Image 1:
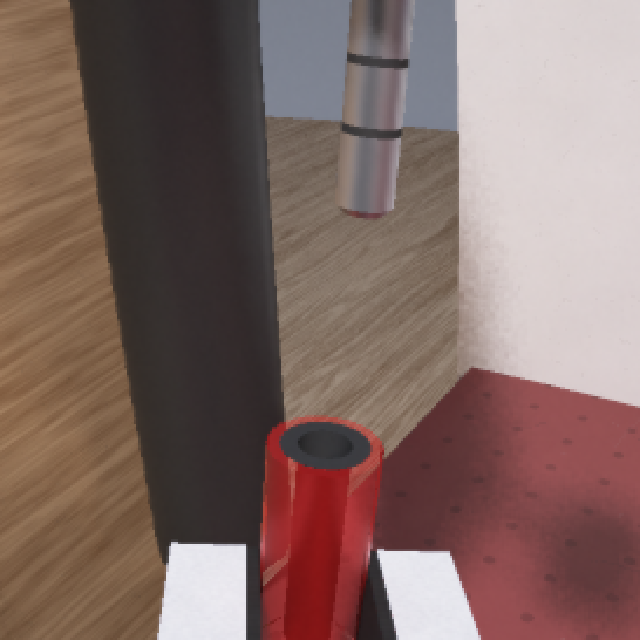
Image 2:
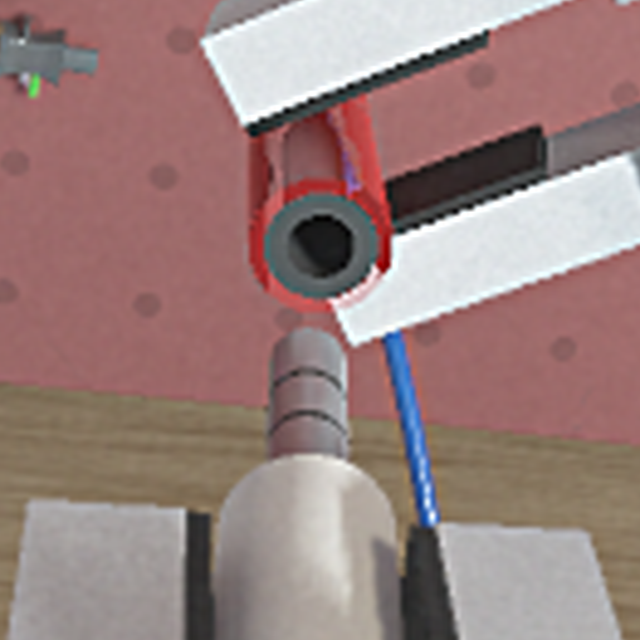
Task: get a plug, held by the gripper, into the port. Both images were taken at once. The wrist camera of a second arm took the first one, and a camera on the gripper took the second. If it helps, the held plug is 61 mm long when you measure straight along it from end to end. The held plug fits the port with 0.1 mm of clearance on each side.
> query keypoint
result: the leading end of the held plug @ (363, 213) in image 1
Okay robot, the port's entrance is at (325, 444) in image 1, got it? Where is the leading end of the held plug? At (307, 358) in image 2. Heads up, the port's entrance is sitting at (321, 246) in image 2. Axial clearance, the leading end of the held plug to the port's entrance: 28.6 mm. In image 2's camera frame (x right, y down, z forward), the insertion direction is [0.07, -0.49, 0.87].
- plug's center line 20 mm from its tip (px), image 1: (380, 31)
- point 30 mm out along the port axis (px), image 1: (345, 203)
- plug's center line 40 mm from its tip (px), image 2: (306, 607)
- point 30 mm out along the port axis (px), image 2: (334, 379)
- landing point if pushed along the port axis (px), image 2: (298, 234)
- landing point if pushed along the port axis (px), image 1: (341, 439)
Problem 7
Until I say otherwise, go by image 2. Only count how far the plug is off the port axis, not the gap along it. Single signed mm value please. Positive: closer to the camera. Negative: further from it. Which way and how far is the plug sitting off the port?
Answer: 1.5
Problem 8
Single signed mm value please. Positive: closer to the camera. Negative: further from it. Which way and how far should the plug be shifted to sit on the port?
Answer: -1.5
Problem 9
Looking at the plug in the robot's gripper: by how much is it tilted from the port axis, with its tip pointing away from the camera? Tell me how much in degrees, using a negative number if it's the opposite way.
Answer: 1
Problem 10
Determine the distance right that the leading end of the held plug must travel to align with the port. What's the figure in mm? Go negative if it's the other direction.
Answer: 2.1
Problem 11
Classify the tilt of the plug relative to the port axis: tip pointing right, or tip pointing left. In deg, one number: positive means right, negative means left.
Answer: 2
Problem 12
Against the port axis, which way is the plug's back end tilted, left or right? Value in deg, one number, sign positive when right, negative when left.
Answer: -2
